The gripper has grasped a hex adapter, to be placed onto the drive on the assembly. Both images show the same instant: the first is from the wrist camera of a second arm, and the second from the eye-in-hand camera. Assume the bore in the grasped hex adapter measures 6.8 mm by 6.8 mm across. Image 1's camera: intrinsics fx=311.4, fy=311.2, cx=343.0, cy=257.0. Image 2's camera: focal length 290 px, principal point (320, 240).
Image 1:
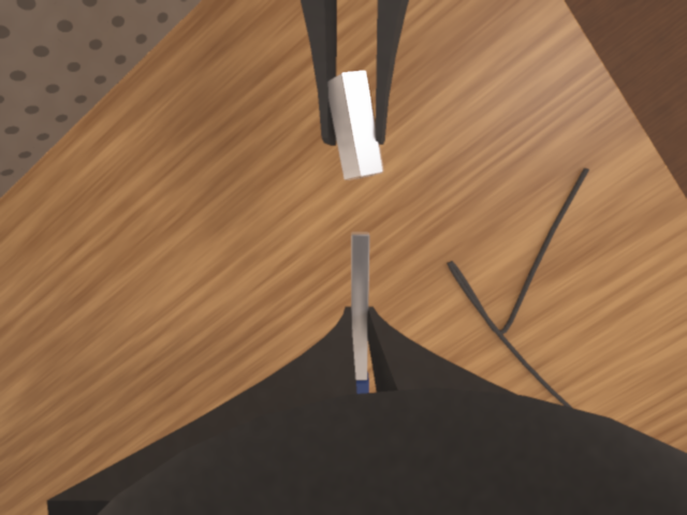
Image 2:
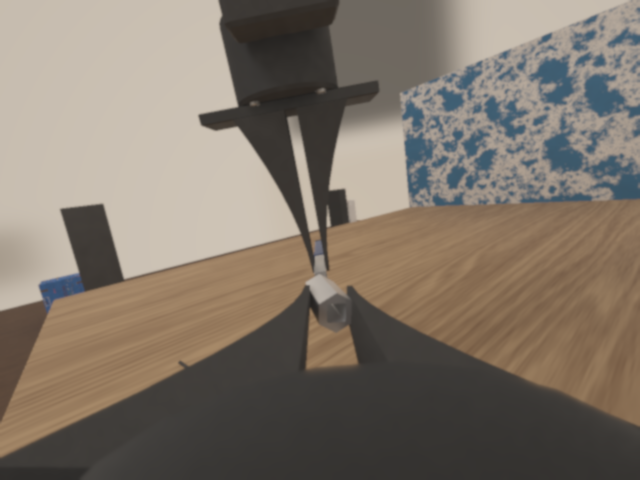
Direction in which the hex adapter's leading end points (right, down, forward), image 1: [0.20, 0.96, 0.20]
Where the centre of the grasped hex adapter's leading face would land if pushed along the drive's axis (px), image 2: (318, 279)
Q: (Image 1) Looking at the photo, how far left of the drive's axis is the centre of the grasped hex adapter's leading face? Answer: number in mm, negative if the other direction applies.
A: -1.3
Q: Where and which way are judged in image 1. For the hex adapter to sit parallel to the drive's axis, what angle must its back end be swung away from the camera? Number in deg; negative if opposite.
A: -2
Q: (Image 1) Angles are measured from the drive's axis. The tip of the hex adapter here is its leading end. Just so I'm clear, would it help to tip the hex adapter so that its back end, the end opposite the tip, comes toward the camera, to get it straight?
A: Yes
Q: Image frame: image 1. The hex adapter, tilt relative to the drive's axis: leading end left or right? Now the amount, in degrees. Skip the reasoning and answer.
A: Right, 11°
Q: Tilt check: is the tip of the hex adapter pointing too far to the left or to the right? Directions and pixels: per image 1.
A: right
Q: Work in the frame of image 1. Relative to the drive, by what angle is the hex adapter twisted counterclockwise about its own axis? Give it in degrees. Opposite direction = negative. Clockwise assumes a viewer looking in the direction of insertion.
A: -11
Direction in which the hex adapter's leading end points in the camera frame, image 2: [-0.21, -0.11, 0.97]
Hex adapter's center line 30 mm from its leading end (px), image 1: (347, 80)
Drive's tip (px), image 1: (360, 232)
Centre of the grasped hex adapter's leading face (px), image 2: (319, 289)
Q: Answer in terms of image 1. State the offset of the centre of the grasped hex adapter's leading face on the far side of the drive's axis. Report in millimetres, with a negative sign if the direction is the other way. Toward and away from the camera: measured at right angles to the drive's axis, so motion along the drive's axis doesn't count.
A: 0.7
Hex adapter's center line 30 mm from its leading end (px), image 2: (336, 313)
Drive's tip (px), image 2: (321, 278)
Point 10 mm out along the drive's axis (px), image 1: (360, 204)
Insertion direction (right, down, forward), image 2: [-0.01, -0.10, 0.99]
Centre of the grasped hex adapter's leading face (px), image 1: (364, 176)
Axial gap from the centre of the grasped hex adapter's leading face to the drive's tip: 19.1 mm
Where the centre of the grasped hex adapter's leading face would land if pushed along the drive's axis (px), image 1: (363, 232)
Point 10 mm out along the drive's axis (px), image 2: (321, 282)
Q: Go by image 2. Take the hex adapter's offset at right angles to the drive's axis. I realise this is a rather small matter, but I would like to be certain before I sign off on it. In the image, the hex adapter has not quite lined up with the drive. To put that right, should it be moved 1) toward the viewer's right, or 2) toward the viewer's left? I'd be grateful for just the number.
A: 1
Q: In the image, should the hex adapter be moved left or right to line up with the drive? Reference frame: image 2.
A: Right
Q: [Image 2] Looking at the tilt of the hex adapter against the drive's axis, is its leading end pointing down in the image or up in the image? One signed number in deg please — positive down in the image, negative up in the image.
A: 0
